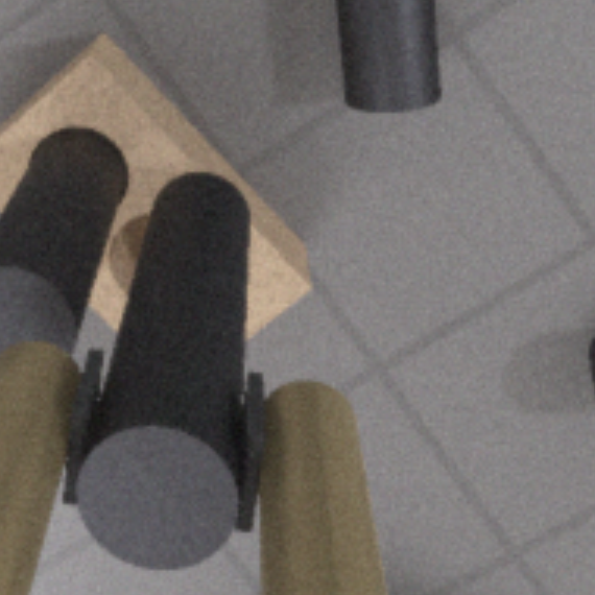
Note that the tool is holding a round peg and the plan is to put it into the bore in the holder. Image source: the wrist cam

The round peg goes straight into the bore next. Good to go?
Not yet. Shift the round peg 7 mm left and 14 mm away from the camera. Then guide it straight in.
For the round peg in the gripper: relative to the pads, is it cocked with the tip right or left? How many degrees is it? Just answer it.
Right, 1°
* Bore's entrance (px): (159, 260)
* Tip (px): (200, 218)
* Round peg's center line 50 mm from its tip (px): (179, 354)
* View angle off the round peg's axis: 24°
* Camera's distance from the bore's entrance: 22.5 cm
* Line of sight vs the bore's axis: 25°
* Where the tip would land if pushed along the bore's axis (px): (202, 201)
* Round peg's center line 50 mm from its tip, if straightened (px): (186, 349)
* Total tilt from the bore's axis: 2°
